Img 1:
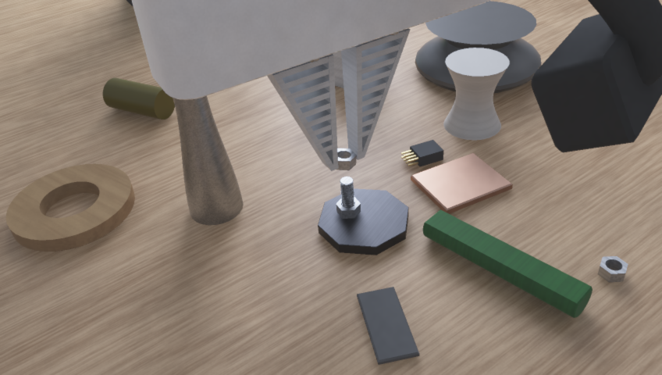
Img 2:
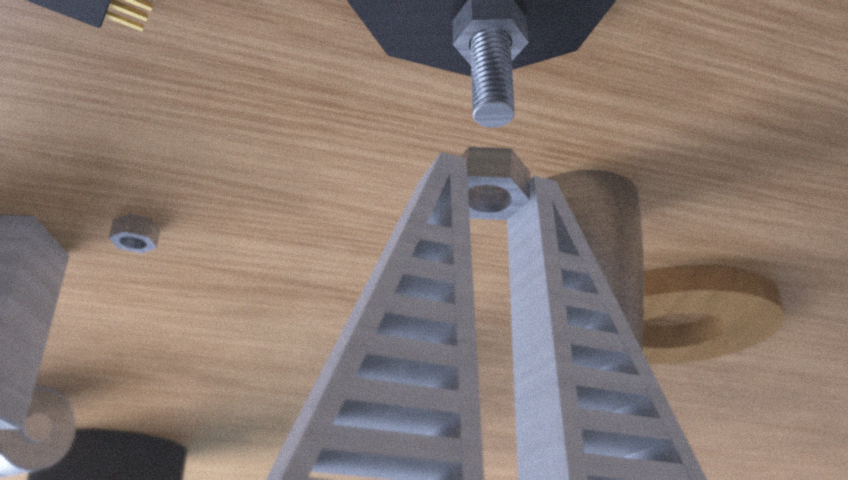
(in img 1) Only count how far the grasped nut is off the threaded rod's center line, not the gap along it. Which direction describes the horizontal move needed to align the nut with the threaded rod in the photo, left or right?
Right
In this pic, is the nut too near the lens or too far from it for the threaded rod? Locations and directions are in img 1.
Too far
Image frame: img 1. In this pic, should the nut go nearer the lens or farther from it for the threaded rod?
Nearer
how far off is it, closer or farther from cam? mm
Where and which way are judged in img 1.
farther, 1.6 mm
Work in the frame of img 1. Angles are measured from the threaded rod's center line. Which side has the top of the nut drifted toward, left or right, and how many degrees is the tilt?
Right, 5.7°
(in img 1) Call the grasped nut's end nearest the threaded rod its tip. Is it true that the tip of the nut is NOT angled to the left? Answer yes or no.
no
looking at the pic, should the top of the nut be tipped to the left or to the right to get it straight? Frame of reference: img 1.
left
